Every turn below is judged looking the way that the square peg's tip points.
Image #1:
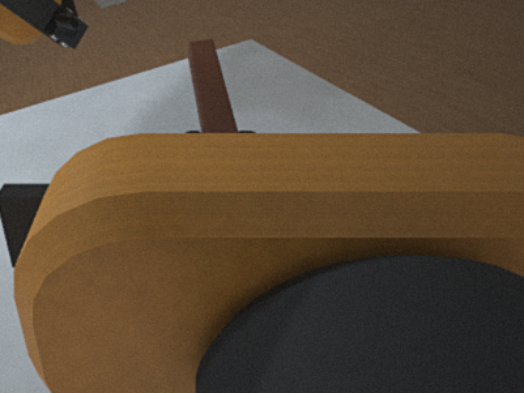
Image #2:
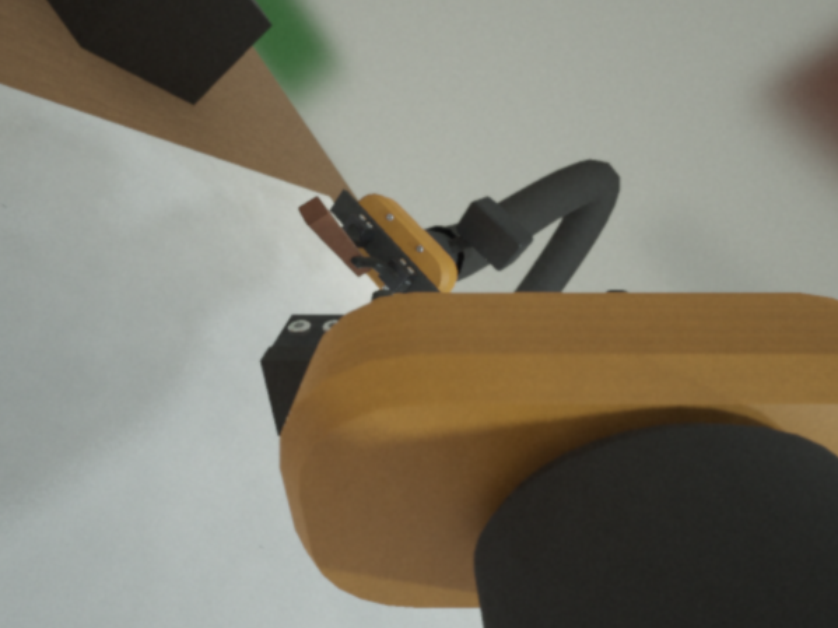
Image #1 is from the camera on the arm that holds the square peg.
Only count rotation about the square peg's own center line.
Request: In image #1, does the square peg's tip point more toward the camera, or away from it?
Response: away

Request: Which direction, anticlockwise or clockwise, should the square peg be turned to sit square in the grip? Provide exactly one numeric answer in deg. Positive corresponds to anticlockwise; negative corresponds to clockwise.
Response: -9

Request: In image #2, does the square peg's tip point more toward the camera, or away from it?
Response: toward
